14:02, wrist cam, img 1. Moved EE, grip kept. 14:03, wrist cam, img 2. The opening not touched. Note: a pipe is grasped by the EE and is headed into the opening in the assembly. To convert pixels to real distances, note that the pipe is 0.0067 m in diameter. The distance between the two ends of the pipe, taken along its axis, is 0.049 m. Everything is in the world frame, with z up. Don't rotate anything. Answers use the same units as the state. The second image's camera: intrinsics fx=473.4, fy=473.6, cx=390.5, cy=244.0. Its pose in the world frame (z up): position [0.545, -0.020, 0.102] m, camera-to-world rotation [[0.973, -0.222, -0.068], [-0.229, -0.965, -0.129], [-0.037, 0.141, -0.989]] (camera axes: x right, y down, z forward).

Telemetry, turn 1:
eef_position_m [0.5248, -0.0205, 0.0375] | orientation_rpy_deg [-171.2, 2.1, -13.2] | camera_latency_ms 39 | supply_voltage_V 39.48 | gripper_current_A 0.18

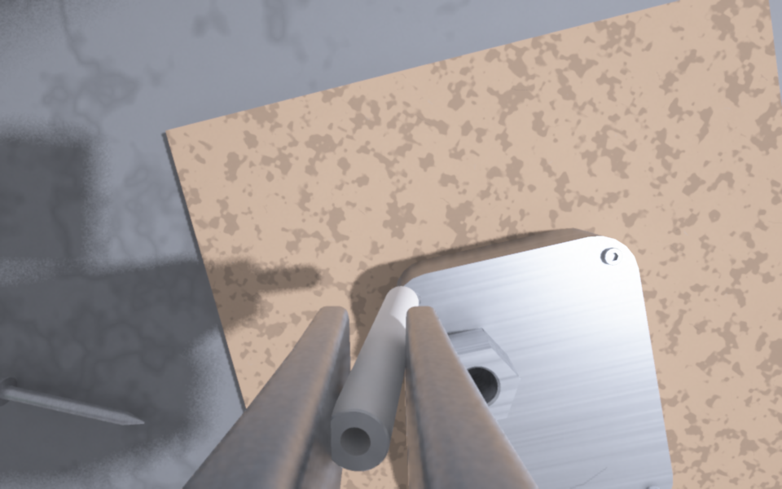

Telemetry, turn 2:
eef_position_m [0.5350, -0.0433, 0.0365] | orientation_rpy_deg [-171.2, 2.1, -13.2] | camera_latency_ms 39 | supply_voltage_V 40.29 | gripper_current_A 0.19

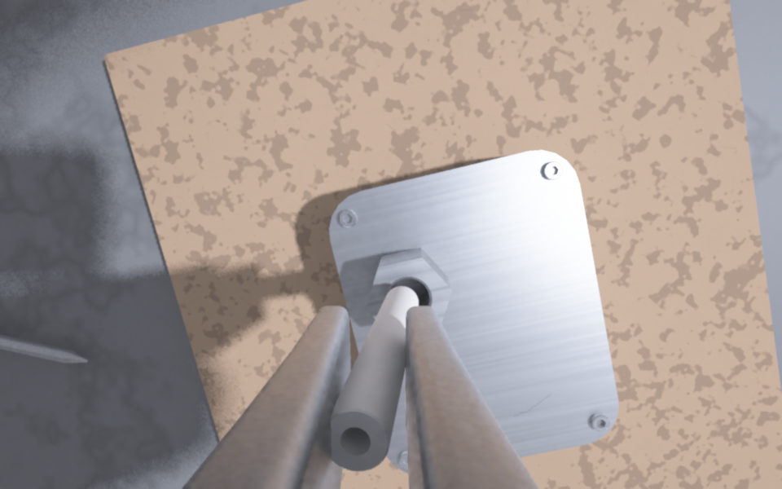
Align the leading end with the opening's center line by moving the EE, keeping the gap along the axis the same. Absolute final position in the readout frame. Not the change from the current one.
[0.5362, -0.0443, 0.0365]
